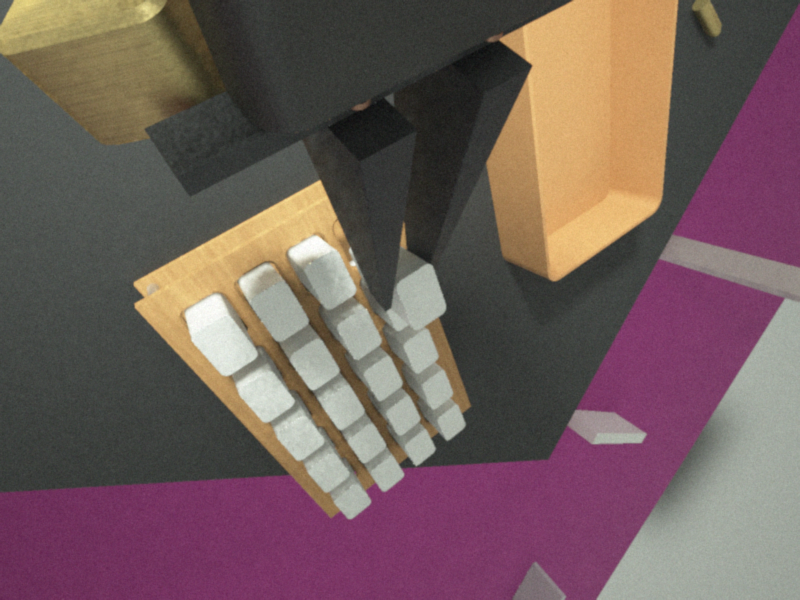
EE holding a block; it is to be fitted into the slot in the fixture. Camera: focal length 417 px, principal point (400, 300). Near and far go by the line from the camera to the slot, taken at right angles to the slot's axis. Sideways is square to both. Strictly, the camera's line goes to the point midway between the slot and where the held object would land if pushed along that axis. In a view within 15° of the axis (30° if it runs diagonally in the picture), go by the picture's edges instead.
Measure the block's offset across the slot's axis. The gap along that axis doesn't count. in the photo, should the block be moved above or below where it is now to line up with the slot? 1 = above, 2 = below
1
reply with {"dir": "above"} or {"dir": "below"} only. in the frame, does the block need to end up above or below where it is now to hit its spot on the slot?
{"dir": "above"}
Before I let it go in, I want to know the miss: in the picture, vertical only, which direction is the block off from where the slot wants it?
Down
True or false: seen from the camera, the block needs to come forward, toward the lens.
True
